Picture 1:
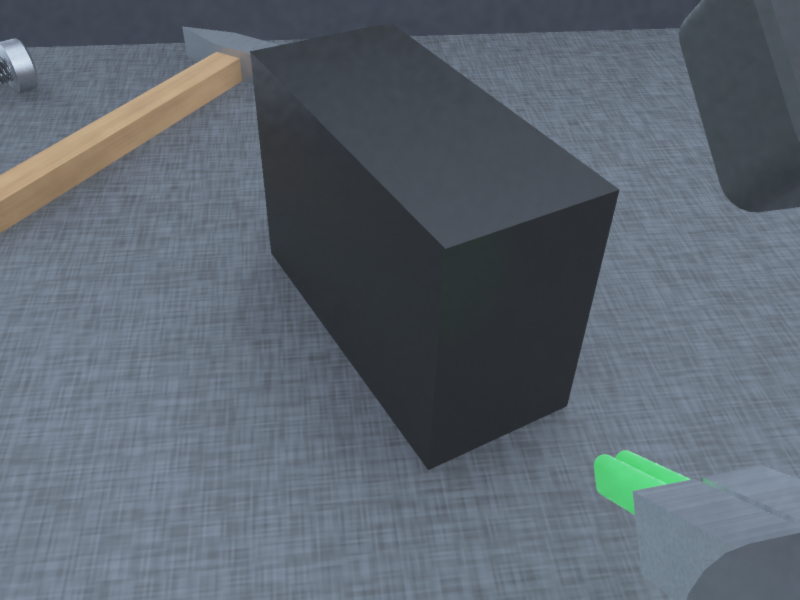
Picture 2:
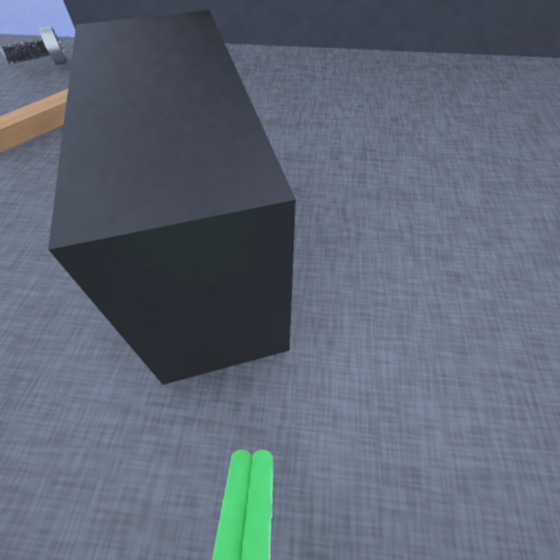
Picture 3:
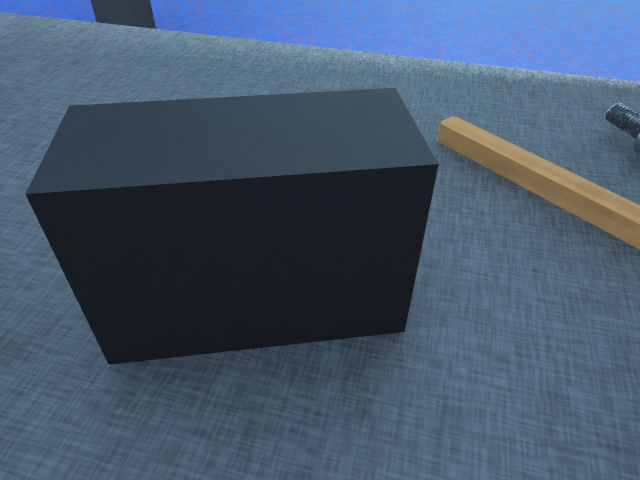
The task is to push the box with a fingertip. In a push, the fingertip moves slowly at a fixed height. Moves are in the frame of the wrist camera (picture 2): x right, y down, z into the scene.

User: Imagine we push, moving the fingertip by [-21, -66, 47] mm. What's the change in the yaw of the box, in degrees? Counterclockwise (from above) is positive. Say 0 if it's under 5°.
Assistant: 0
